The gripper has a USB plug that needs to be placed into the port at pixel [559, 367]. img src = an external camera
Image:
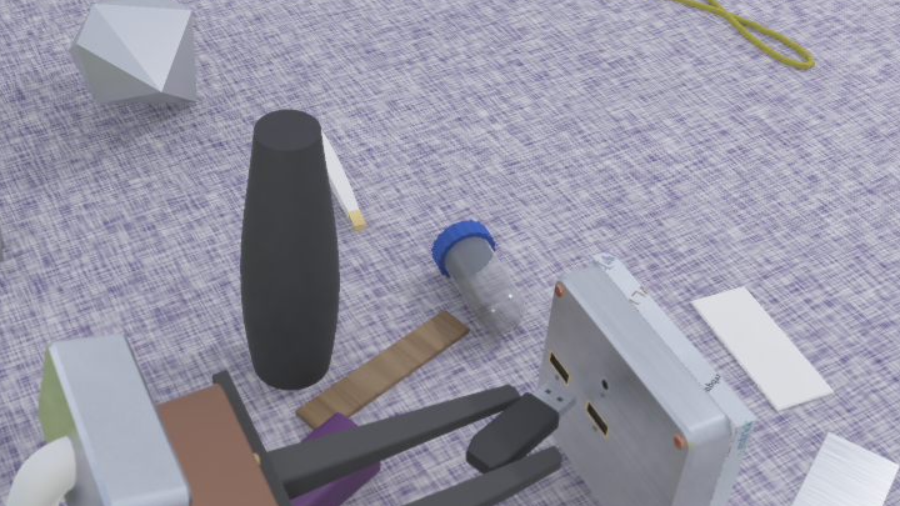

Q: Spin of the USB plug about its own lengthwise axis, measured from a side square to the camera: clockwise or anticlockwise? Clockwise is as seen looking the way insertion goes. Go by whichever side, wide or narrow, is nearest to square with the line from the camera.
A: anticlockwise
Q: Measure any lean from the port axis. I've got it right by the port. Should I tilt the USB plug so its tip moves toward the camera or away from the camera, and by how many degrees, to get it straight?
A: Tip toward the camera, 13°
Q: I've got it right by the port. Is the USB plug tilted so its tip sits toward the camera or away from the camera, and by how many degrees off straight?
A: Tip away from the camera, 13°
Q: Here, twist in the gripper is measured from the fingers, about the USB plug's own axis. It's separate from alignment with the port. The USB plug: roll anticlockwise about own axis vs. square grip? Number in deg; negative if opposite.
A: 4
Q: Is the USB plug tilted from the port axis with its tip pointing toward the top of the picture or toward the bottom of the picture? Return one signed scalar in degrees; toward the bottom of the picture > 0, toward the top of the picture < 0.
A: -16
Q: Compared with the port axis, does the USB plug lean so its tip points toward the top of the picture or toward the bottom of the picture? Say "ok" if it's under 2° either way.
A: up
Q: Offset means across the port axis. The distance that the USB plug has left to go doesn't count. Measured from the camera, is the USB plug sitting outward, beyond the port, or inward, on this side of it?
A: Inward
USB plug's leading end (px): [563, 391]
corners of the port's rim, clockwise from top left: [551, 351], [569, 375], [567, 384], [549, 360]
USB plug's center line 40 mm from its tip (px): [490, 453]
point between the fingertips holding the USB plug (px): [537, 424]
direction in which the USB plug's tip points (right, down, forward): [0.70, -0.43, 0.57]
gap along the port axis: 4.4 mm
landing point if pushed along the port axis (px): [573, 387]
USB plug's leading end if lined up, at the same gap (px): [549, 371]
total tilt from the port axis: 21°
